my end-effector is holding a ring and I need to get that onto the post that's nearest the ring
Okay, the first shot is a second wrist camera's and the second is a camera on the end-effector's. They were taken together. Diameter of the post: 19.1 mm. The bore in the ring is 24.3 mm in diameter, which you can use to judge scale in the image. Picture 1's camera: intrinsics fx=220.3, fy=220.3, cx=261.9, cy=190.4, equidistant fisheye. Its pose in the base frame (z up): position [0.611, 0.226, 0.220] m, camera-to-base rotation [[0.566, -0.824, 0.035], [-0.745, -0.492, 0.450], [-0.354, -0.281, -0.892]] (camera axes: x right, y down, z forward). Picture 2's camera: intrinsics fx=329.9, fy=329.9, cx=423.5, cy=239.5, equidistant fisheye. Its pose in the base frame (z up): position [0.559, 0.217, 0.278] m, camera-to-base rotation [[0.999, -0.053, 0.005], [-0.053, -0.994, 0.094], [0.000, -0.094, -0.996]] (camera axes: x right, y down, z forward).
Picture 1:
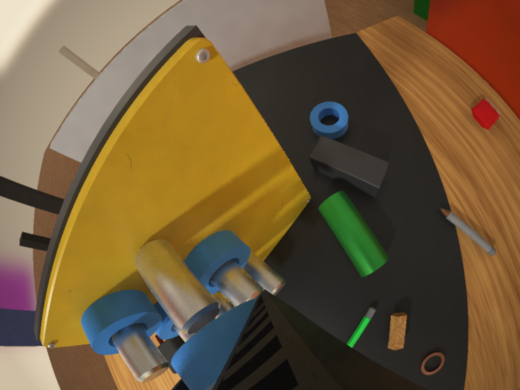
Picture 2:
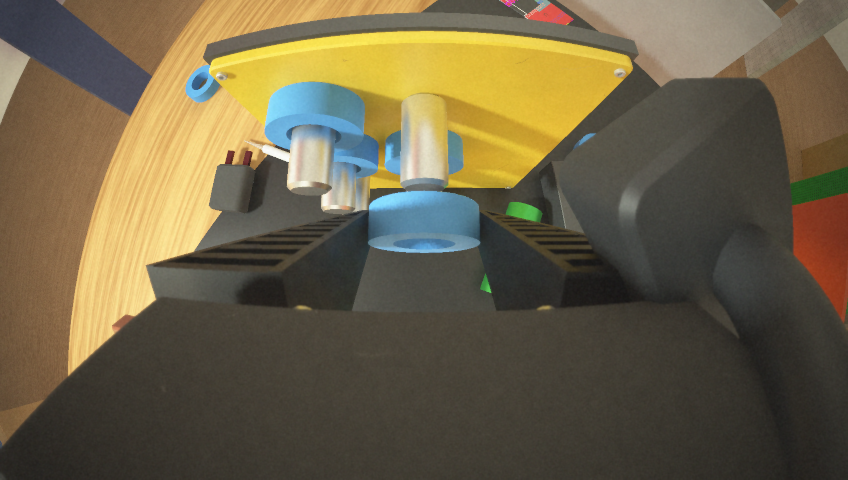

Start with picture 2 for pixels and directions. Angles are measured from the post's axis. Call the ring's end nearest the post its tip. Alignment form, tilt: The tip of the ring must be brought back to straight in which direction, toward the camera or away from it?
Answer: The tip must be brought back 5° toward the camera.
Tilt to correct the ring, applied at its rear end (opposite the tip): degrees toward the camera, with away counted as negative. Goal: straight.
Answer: -5°
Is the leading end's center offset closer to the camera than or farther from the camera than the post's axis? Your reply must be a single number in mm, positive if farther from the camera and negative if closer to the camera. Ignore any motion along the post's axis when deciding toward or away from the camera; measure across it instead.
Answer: +2.1
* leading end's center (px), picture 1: (220, 335)
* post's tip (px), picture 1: (204, 321)
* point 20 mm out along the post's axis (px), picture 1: (241, 360)
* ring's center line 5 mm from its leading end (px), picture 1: (229, 345)
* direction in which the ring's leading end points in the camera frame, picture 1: [-0.68, -0.51, 0.53]
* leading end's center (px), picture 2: (424, 208)
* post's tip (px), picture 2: (424, 188)
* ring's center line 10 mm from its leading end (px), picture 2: (424, 233)
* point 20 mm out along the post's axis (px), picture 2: (424, 239)
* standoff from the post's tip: 7.6 mm
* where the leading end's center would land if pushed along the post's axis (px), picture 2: (424, 189)
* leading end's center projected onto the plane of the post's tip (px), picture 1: (207, 321)
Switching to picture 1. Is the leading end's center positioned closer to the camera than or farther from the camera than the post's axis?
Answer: farther
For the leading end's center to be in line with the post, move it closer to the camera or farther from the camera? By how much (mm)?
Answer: closer, 1.8 mm
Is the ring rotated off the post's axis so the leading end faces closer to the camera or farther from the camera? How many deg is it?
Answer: farther, 4°
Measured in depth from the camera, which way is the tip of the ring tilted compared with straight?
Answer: Away from the camera
